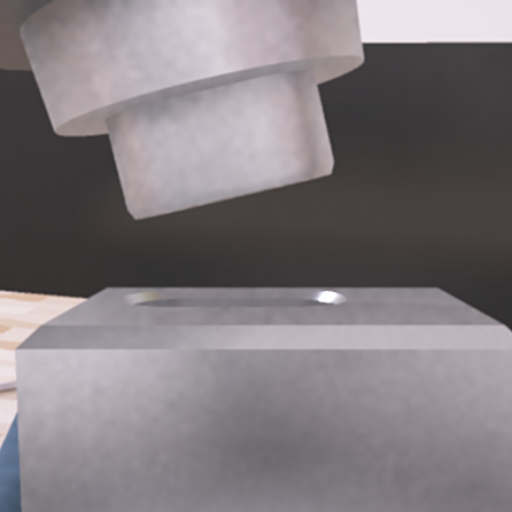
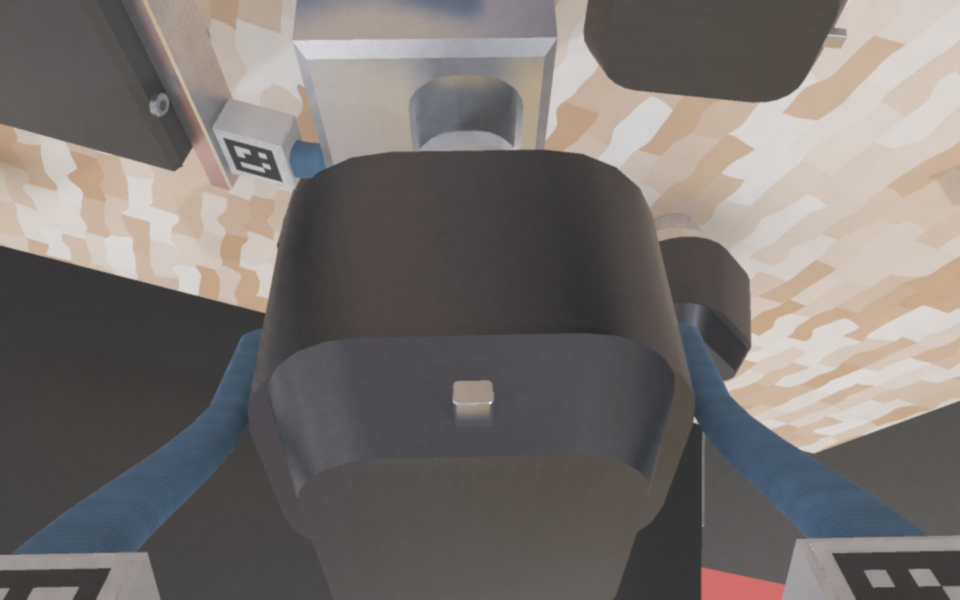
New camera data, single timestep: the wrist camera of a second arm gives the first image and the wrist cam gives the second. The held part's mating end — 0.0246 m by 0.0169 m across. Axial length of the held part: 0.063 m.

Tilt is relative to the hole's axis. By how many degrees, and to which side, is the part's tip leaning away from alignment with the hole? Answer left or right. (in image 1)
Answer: 13 degrees, right
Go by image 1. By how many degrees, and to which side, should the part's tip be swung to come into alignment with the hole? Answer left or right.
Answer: 13 degrees, left
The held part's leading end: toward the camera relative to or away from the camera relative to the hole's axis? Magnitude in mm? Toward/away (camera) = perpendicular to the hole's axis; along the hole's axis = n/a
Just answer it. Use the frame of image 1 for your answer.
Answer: 0.0 mm
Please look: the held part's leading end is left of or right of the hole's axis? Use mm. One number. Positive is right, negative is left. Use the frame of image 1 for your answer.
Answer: 0.0
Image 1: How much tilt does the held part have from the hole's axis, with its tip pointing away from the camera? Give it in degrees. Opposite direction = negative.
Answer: -1
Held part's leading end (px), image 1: (233, 196)
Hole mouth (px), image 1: (234, 297)
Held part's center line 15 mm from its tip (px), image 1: (203, 69)
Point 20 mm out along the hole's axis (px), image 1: (232, 128)
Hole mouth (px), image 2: (466, 130)
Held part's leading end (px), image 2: (467, 187)
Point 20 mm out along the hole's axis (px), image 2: (468, 228)
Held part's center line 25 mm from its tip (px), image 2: (469, 302)
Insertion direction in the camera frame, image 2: [-0.02, -0.89, 0.46]
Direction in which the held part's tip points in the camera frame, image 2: [-0.03, -0.76, 0.65]
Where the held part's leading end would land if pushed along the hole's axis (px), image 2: (466, 130)
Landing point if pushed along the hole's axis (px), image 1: (234, 297)
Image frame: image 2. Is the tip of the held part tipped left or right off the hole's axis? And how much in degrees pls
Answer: 0 deg
